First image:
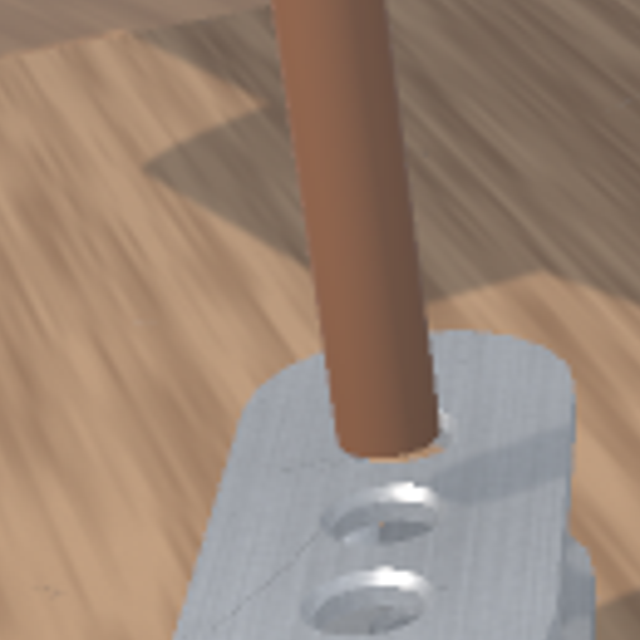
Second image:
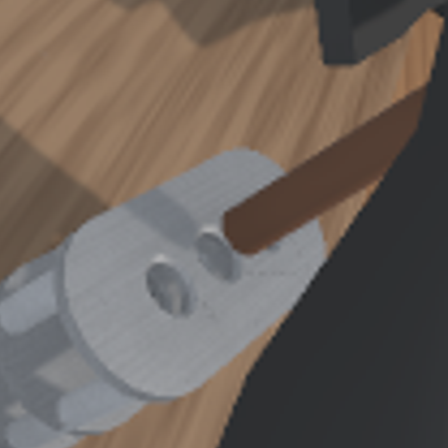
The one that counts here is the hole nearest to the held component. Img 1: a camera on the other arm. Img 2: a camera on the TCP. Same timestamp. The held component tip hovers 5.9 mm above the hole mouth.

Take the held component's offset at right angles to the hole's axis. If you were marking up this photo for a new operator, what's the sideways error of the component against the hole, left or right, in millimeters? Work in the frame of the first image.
Right, 1 mm
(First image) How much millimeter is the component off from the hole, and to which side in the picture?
1 mm to the right
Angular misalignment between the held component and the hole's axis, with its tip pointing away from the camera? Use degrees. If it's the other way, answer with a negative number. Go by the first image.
1
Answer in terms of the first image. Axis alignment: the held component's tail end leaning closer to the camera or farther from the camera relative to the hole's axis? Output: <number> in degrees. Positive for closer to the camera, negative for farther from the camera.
1
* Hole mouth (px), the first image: [384, 514]
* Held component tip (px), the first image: [389, 434]
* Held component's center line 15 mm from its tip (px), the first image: [361, 234]
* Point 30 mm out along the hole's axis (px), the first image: [323, 107]
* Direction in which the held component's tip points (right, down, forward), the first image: [0.09, 0.83, 0.55]
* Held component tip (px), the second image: [240, 233]
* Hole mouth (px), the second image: [219, 254]
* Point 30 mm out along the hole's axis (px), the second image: [371, 163]
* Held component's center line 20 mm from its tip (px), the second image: [342, 169]
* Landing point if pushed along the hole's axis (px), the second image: [212, 249]
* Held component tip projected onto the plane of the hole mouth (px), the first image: [400, 509]
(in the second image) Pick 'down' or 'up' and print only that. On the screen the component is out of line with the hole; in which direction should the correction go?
down
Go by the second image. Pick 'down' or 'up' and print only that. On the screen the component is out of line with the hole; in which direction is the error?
up
